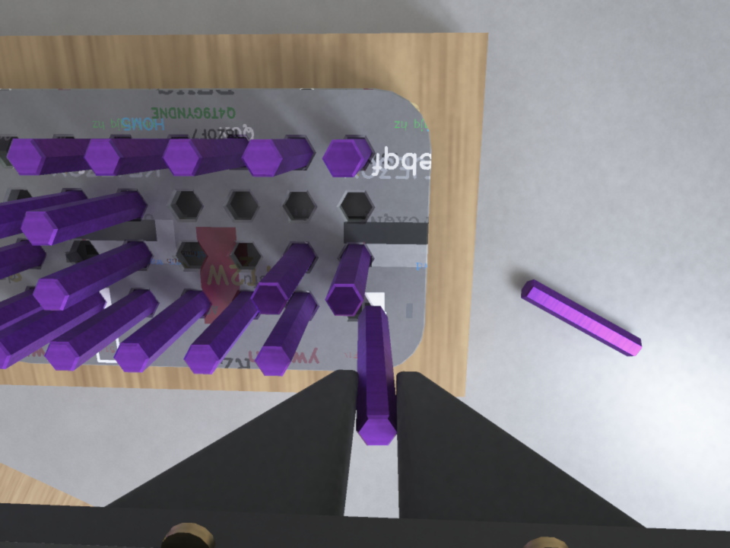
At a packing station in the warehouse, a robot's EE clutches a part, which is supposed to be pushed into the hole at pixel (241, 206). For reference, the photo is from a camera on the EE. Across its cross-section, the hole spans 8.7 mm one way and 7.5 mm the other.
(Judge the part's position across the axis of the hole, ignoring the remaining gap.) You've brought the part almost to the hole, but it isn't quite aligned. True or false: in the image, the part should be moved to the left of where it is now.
True

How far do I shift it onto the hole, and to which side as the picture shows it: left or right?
35 mm to the left

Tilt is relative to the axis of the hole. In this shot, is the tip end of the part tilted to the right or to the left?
It's tilted to the left.

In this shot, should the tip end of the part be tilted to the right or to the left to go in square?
It should be tilted to the right.

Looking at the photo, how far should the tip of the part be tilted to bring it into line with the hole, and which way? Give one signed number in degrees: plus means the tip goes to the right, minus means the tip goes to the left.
3°

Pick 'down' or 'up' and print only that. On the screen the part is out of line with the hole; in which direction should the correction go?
up

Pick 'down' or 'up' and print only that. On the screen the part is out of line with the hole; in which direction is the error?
down

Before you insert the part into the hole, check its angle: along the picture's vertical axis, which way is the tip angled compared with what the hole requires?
Up
